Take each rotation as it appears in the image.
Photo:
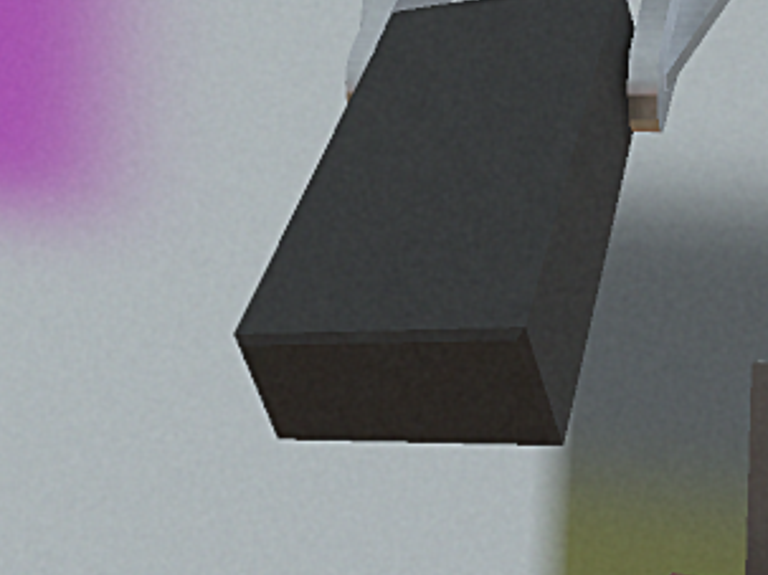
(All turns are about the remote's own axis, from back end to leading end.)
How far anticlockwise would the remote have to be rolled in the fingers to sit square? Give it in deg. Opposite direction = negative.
-9
